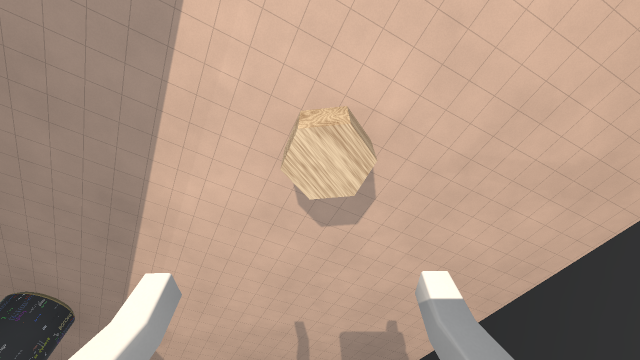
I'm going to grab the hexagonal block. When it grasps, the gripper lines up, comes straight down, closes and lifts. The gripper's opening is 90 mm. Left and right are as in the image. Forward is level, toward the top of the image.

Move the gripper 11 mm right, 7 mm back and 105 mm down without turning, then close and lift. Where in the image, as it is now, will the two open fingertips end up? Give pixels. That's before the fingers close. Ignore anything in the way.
[258, 157] and [388, 155]

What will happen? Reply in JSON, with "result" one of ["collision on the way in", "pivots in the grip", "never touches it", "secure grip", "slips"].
{"result": "secure grip"}
